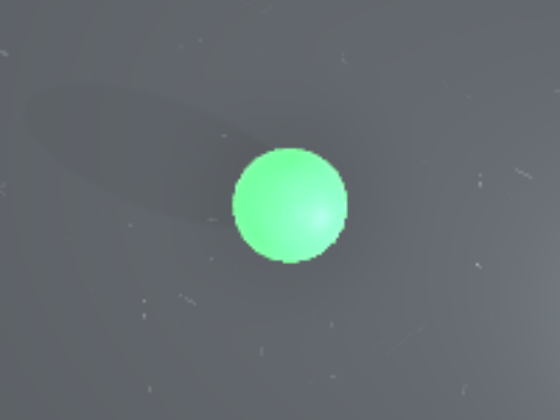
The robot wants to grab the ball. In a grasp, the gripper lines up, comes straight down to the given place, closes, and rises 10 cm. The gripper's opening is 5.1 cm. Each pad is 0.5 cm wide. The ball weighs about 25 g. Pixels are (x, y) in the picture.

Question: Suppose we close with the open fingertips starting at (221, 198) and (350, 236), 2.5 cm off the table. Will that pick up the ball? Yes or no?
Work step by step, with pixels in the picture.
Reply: Way in: clear.
The fingers overlap it by 1.8 cm from their tips.
Width at the pads: 4.1 cm
Once gripped, the pads press on it about 15° from head-on.
Weight: about 25 g
Center of mass: (290, 205), 0.4 cm horizontally from the middle of where it's gripped
The pads can hold that.
Answer: Yes
